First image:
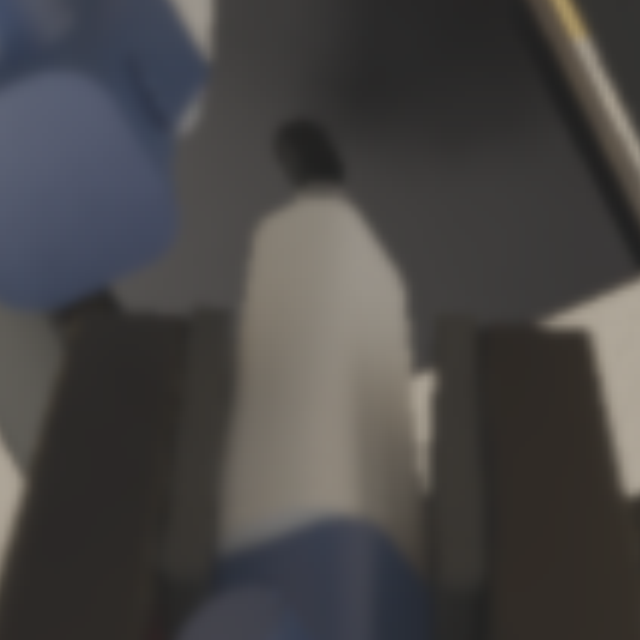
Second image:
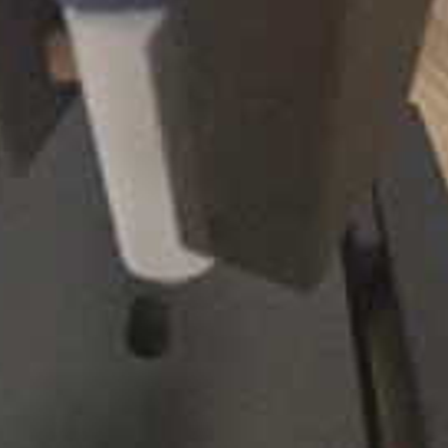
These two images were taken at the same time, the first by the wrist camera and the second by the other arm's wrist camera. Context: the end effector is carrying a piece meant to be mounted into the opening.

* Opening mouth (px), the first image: (308, 159)
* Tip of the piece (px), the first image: (330, 216)
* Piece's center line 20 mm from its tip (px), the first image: (327, 413)
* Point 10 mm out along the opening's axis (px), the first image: (303, 223)
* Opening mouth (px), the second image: (149, 326)
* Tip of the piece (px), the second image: (171, 253)
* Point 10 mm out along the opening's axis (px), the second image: (148, 252)
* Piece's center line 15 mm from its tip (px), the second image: (161, 144)
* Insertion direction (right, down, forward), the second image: [0.00, 0.74, 0.67]
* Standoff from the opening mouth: 10.3 mm
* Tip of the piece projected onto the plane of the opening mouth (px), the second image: (171, 328)
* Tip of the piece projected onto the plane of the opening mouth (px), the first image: (334, 151)
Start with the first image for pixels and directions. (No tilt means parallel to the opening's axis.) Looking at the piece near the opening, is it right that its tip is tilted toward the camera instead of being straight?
Yes
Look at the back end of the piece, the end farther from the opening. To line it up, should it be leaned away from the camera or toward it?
Toward it
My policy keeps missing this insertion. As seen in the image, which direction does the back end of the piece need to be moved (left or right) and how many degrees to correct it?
Left, 2 degrees
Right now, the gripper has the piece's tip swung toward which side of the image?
Left
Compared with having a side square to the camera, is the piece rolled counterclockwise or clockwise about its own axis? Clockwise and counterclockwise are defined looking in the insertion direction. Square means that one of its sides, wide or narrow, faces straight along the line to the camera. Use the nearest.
Counterclockwise
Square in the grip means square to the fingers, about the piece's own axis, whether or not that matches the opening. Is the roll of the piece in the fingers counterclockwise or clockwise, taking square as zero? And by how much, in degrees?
30° counterclockwise
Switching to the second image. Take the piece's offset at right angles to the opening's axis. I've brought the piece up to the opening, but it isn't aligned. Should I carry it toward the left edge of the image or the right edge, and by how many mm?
The left edge, 1.9 mm
